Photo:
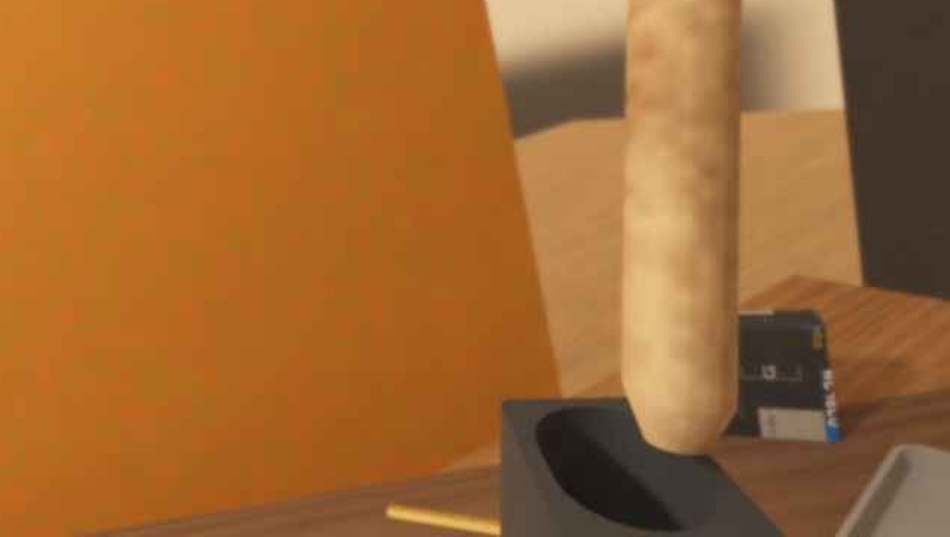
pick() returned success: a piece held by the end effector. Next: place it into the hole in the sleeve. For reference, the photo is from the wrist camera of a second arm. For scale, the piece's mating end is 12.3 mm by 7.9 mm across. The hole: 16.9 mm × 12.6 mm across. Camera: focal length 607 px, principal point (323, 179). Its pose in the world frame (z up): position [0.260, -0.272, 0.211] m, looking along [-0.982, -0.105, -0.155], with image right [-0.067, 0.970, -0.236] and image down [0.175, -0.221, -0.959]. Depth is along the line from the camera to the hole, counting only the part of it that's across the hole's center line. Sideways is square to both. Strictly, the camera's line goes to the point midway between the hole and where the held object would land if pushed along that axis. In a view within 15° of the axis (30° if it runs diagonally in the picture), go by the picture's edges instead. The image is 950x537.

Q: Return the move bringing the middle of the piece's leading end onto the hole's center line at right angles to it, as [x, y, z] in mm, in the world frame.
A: [-0.5, -4.2, 0.8]

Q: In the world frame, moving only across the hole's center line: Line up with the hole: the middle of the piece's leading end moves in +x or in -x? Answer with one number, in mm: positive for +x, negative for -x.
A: -1

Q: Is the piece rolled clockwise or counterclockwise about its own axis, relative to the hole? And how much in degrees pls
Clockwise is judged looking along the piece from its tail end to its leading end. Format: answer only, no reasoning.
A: clockwise, 20 degrees

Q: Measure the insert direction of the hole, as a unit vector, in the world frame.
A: [0.00, -0.19, -0.98]

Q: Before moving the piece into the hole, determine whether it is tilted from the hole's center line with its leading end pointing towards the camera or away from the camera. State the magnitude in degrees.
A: towards, 12 degrees

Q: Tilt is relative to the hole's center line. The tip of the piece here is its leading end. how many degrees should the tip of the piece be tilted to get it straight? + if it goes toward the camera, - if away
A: -12°

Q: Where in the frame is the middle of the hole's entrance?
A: (618, 459)

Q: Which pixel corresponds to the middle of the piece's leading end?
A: (673, 437)

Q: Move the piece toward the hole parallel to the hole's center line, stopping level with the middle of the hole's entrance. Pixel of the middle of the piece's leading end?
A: (672, 463)
